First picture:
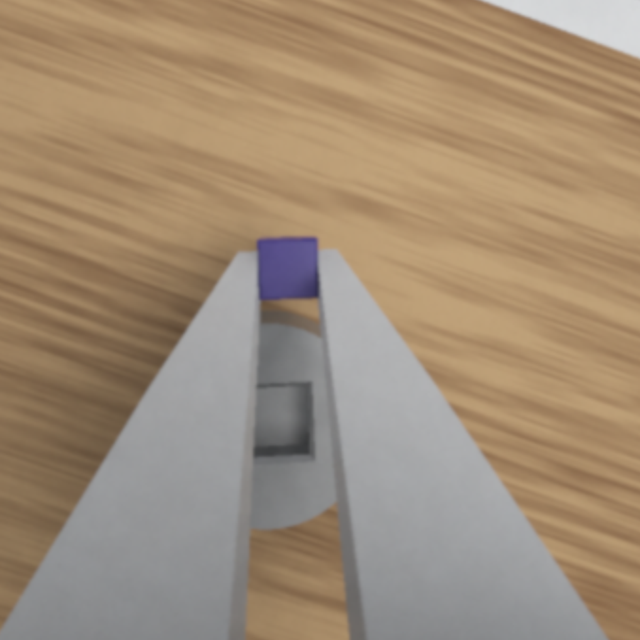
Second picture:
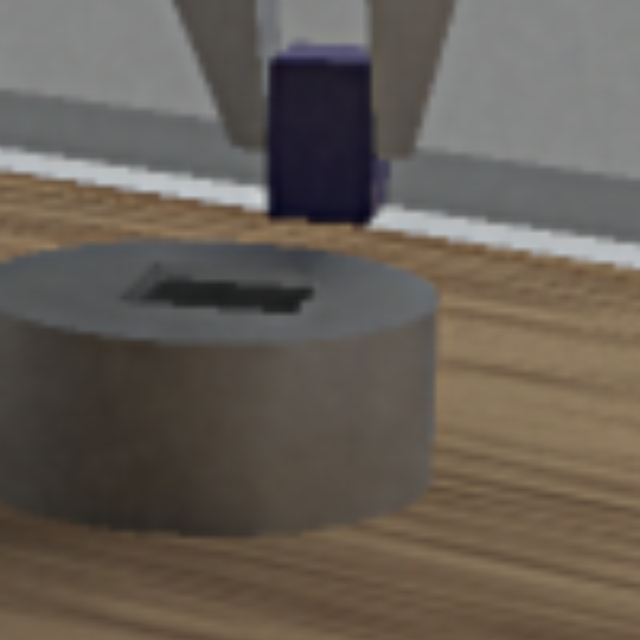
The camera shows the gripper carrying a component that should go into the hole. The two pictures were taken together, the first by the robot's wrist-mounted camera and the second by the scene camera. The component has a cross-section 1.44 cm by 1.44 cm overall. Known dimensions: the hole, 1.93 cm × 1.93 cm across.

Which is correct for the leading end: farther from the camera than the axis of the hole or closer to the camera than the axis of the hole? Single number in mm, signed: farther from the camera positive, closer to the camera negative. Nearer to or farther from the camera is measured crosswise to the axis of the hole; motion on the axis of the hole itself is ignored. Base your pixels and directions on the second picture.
42.9

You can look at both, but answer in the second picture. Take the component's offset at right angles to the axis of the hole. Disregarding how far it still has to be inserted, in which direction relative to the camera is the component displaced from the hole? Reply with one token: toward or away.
away
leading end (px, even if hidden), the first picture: (287, 262)
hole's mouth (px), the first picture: (274, 423)
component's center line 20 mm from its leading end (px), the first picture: (288, 268)
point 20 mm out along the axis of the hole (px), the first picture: (272, 453)
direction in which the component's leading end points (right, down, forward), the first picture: [-0.03, 0.00, 1.00]
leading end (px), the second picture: (326, 213)
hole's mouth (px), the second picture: (223, 288)
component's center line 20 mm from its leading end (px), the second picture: (332, 67)
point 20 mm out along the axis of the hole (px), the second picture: (229, 127)
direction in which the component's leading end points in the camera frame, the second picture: [-0.05, 0.98, 0.17]
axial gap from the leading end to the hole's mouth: 1.1 mm
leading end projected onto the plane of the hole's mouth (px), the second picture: (326, 221)
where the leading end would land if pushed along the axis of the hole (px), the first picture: (287, 262)
